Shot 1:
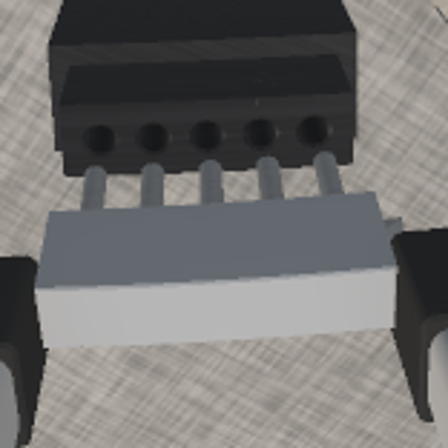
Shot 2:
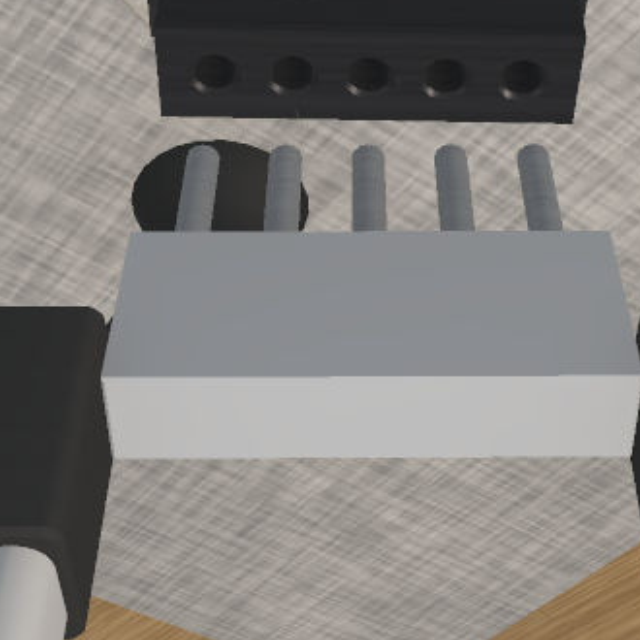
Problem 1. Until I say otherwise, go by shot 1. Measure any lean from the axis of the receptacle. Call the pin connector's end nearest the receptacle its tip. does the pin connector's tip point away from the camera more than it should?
no

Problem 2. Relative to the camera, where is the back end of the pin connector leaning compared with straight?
Away from the camera

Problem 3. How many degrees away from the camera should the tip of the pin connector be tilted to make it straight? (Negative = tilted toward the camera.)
6°
